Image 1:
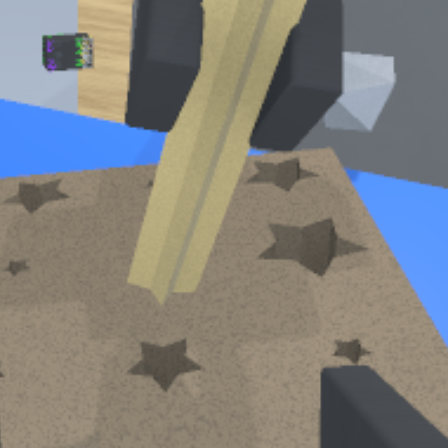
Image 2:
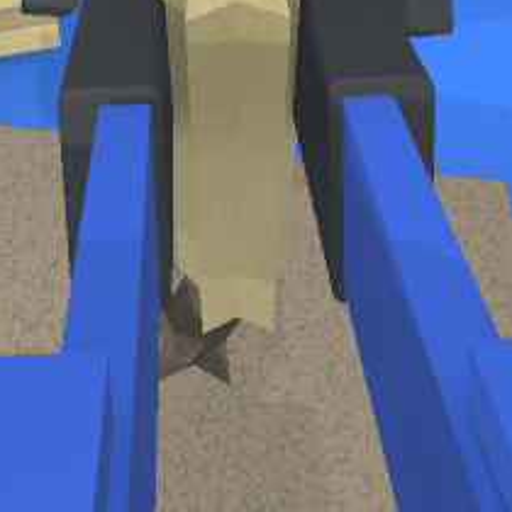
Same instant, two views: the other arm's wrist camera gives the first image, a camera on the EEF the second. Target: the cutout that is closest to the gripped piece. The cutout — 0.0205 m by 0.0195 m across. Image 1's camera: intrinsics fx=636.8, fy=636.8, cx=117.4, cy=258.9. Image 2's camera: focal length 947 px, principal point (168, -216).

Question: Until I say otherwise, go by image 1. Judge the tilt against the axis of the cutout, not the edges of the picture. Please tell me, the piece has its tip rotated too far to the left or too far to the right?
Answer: Too far to the left.

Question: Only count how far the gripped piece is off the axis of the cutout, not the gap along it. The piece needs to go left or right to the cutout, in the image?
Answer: Left

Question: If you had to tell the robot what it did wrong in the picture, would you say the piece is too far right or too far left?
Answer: I'd say it's too far right.

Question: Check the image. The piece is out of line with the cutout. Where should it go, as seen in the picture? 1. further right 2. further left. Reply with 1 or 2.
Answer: 2

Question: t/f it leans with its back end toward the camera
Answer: true
